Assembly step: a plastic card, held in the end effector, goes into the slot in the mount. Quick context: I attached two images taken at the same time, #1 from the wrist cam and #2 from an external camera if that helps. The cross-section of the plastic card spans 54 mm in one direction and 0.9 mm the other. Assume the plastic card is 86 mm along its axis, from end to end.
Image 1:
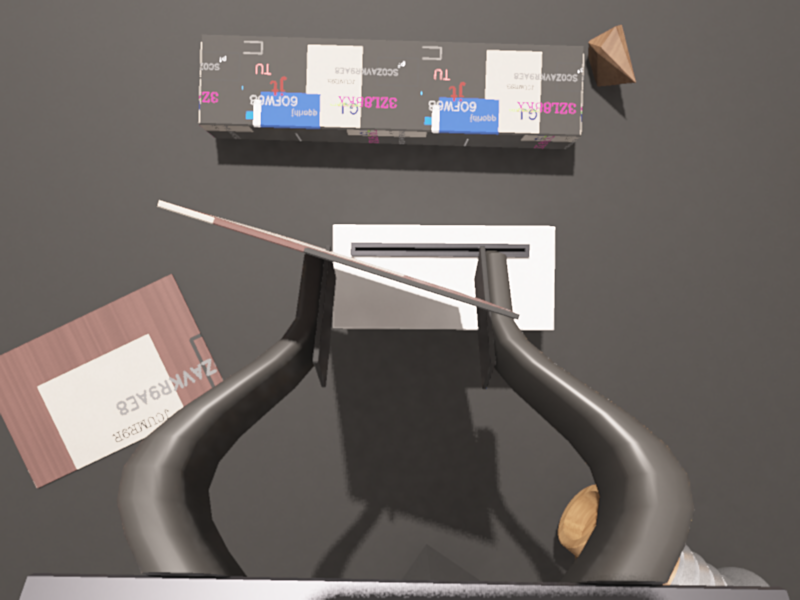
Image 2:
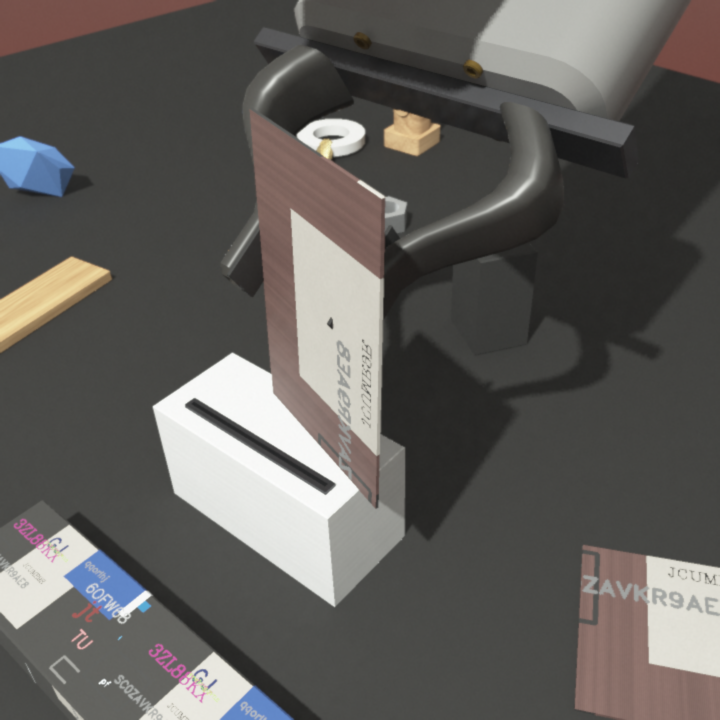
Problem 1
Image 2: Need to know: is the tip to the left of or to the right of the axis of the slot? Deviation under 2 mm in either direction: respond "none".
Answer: Right

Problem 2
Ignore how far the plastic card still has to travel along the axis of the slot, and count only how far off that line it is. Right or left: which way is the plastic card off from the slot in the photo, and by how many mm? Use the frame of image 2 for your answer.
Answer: Right, 18 mm

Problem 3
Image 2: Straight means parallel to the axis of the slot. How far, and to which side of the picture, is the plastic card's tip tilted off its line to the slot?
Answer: 2° to the left

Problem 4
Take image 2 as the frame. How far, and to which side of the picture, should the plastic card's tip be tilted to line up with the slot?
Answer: 2° to the right

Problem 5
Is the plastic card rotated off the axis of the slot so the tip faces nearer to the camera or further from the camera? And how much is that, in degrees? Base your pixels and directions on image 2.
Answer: 1° nearer

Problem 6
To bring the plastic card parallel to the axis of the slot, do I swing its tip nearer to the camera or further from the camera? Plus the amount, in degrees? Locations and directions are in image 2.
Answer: 1° further

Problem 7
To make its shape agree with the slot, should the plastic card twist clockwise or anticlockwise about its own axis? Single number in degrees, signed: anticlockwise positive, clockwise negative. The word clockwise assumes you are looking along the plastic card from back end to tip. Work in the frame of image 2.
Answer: 17

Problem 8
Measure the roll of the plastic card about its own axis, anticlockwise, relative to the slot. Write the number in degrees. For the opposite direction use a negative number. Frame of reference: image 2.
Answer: -17

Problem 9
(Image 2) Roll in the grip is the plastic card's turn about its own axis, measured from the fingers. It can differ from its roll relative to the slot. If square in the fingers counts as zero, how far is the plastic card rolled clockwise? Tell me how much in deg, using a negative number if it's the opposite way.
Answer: 17

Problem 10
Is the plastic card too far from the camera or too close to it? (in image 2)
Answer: Too close to the camera, by 12 mm.
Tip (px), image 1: (374, 266)
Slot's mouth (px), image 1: (440, 249)
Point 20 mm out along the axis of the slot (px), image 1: (445, 243)
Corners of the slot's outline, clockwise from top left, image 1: (358, 246), (522, 248), (522, 252), (358, 250)
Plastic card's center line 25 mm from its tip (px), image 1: (368, 265)
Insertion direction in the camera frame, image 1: [0.01, -0.01, 1.00]
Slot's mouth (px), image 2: (255, 441)
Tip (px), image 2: (321, 446)
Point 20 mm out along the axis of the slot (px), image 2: (247, 388)
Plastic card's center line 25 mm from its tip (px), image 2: (318, 375)
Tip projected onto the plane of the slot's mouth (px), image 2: (322, 462)
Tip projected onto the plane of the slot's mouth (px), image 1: (375, 267)

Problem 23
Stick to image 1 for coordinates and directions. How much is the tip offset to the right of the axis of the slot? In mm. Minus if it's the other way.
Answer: -21

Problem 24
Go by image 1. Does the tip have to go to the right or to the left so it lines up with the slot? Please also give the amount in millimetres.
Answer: 21 mm right
